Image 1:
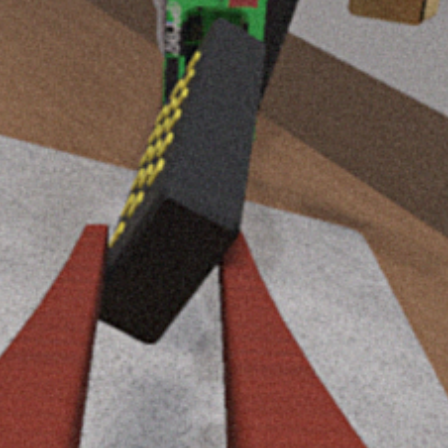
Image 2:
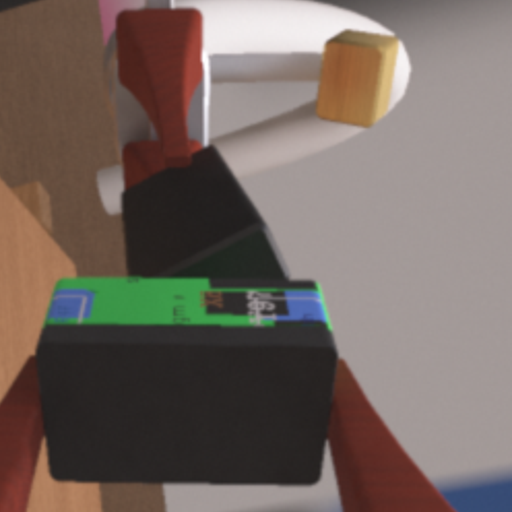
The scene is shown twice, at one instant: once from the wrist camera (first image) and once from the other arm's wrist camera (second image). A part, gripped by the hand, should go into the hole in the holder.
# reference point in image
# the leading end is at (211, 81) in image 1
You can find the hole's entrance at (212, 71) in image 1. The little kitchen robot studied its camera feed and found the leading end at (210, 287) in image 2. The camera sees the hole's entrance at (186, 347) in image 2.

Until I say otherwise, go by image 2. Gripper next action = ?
Swing the part's back end 6 degrees right and 7 degrees to the near side, pivoting on its leading end. Twist it 27 degrees counterclockwise, as seen from its back end. Shift the part 5.5 mm left and 1.7 mm to the near side. Then push it straight in.
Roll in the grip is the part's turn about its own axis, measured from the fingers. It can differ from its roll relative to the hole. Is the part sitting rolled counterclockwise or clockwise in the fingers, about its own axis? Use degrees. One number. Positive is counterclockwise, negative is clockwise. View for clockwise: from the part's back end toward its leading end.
-26
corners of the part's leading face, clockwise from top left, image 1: (219, 20), (263, 45), (203, 136), (163, 114)
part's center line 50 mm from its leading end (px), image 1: (188, 162)
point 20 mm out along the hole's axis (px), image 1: (214, 90)
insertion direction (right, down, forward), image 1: [0.04, -0.48, 0.88]
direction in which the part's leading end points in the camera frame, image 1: [0.18, -0.55, 0.81]
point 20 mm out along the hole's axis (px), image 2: (186, 299)
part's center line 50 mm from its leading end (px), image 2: (189, 226)
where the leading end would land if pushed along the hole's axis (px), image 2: (212, 353)
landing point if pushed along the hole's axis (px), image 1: (208, 54)
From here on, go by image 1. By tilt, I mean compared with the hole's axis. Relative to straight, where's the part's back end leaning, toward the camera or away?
It's leaning away from the camera.
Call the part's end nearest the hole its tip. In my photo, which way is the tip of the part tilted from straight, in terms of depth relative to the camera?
Toward the camera
